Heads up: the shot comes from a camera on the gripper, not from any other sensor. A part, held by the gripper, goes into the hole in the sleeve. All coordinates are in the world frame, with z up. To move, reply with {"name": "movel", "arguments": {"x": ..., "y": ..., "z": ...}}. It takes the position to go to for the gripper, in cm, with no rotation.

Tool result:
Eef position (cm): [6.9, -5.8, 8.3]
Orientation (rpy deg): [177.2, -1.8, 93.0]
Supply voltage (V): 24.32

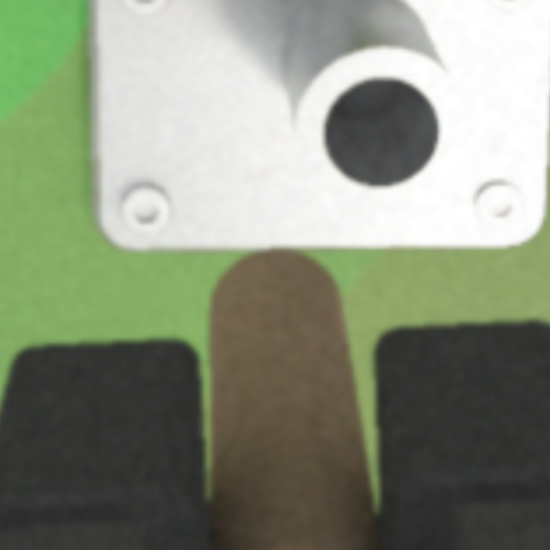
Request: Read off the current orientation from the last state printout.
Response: [177.2, -1.8, 93.0]
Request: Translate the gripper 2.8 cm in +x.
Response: {"name": "movel", "arguments": {"x": 9.7, "y": -5.8, "z": 8.3}}
